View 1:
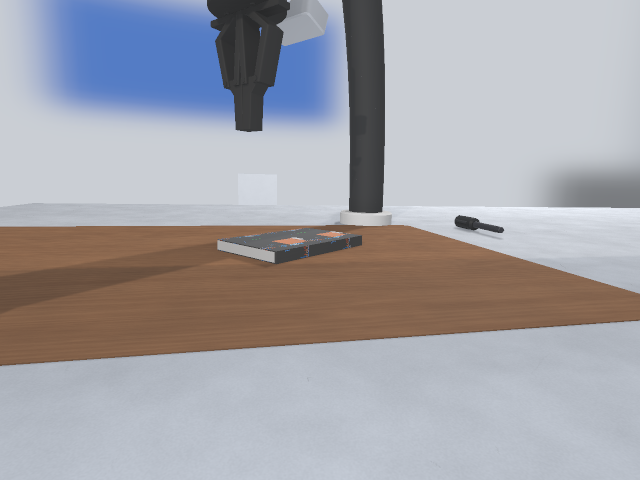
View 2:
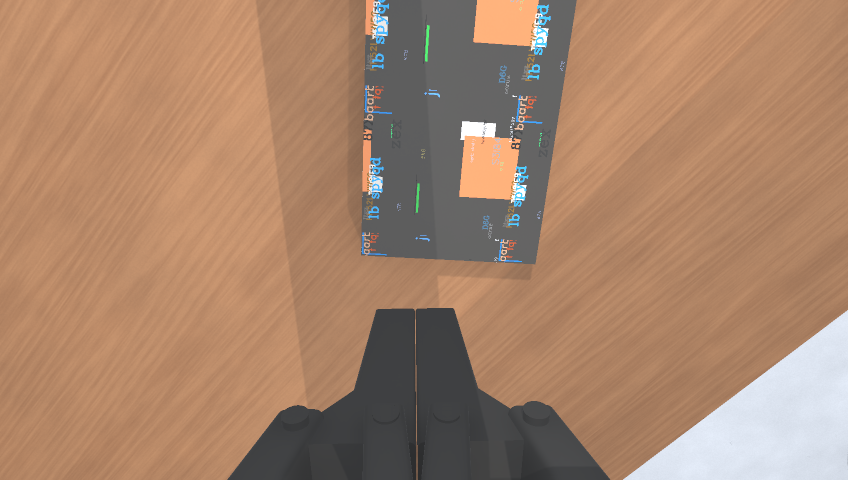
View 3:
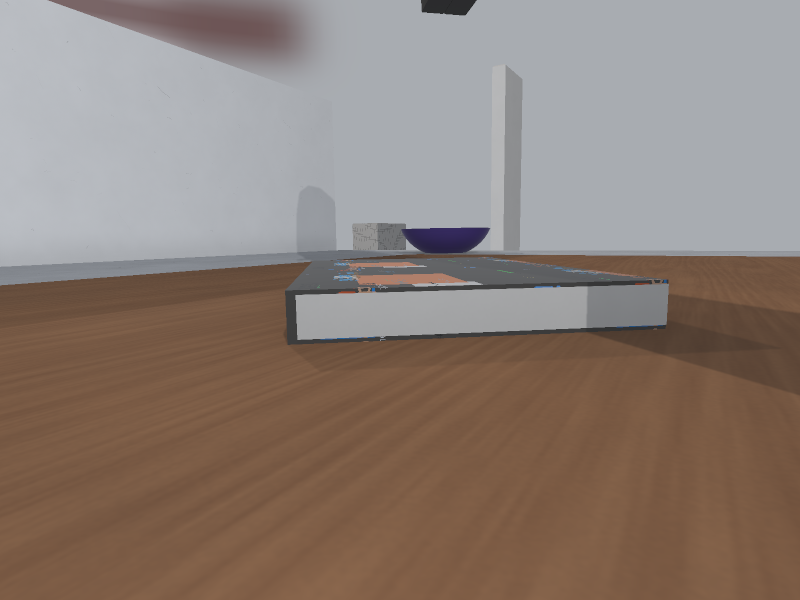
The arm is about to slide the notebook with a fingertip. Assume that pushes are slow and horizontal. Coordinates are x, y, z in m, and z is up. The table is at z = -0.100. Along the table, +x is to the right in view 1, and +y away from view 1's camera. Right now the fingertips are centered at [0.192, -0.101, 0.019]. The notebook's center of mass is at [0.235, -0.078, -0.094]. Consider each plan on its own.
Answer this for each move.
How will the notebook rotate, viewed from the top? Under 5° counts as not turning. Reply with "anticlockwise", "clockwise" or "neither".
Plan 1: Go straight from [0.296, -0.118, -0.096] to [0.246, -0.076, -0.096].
anticlockwise
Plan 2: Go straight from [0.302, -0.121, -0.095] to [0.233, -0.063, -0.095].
anticlockwise
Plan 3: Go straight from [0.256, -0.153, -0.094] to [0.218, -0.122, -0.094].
clockwise
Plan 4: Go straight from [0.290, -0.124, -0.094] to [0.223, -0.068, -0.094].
neither
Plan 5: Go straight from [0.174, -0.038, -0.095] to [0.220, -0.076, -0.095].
anticlockwise
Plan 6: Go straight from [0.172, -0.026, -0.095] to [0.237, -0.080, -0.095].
neither
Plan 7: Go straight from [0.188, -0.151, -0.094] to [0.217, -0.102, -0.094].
neither
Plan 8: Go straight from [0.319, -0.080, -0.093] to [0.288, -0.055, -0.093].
anticlockwise
